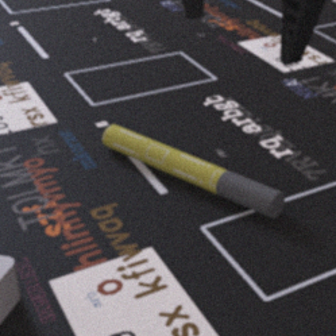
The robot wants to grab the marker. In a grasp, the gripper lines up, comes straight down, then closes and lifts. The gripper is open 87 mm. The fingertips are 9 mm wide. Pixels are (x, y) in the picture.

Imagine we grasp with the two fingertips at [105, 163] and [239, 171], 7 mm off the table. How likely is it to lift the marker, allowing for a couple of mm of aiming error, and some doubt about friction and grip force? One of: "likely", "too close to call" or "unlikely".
too close to call
